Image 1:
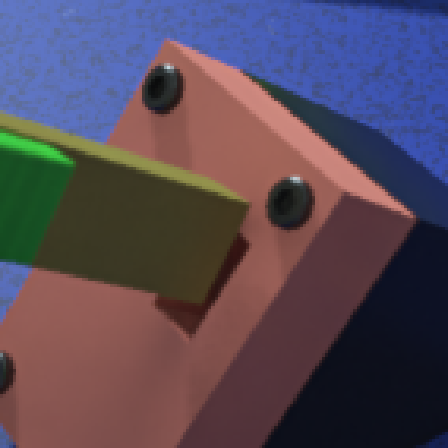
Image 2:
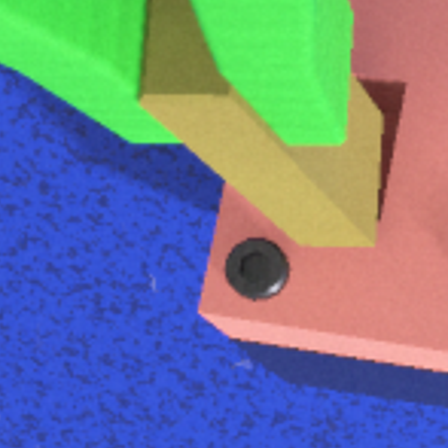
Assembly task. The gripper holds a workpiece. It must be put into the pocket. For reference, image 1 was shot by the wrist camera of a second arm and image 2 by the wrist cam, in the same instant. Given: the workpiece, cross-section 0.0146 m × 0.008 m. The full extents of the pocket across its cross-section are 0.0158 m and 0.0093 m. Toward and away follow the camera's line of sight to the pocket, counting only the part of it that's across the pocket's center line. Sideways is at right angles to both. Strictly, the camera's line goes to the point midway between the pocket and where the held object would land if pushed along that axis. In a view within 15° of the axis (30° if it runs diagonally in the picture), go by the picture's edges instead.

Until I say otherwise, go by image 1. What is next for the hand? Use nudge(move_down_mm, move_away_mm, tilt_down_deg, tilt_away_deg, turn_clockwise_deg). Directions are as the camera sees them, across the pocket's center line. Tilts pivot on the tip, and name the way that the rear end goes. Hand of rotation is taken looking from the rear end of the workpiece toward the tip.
nudge(4.4, 1.4, -1, 4, 8)

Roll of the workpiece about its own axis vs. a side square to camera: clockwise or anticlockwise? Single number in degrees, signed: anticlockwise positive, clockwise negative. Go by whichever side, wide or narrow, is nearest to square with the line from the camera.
-14
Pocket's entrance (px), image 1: [200, 275]
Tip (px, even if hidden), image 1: [209, 242]
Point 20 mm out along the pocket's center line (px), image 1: [94, 244]
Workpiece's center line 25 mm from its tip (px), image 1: [80, 207]
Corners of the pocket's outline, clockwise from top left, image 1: [212, 206], [252, 244], [188, 343], [152, 304]
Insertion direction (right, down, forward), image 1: [0.70, 0.10, 0.71]
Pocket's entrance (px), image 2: [351, 144]
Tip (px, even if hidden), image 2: [343, 181]
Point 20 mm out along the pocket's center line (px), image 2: [319, 90]
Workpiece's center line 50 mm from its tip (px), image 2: [199, 23]
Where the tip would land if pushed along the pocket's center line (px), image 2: [345, 185]
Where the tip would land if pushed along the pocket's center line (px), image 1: [217, 244]

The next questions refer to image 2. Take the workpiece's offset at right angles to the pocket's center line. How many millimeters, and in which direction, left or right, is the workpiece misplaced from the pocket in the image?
2.8 mm, left

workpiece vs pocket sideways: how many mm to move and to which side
2.8 mm, right
